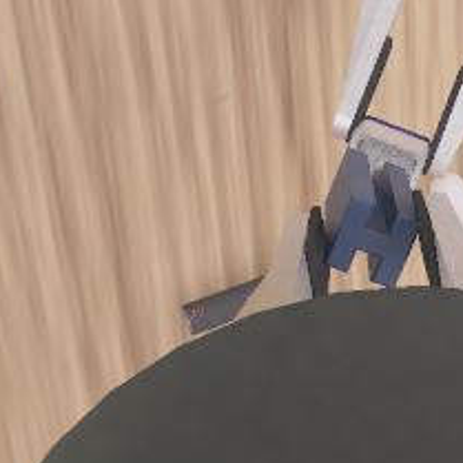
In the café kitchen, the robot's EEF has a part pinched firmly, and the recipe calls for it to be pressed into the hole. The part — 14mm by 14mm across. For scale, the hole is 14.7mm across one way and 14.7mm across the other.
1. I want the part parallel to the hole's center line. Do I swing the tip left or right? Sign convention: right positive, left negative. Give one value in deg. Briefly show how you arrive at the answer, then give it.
Tip at (364, 184)
30 mm back along its center line: (369, 219)
If it were straight, that would be at (345, 221)
The difference has a component of 24.4 px right
At about 5.0 px/mm, that's 24.4 / 5.0 = 4.9 mm
Its tail end leans asin(4.9 / 30) = 9° that way, so its tip points left
Final answer: 9

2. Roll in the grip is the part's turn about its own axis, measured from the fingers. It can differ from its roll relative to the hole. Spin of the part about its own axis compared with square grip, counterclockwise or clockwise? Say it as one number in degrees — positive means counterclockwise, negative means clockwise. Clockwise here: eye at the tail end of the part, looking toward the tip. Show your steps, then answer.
Across its tip, its midline runs from (338, 174) to (390, 194)
Square in the fingers, that would run from (336, 189) to (392, 180)
So it's rolled about 31° clockwise
Final answer: -31

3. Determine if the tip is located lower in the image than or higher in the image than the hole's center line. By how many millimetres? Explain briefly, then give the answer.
Tip at (364, 184), hole at (377, 178)
Gap along the axis ≈ 19.6 mm
Pushed straight in, it lands at (374, 165)
Its miss has a component of 12.6 px up in the image
Scale that way ≈ 3.92 px/mm
Offset = 12.6 / 3.92 = 3.2 mm
Final answer: higher, 3.2 mm

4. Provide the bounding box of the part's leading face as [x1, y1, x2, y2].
[328, 151, 400, 218]

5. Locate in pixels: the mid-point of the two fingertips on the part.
(370, 227)
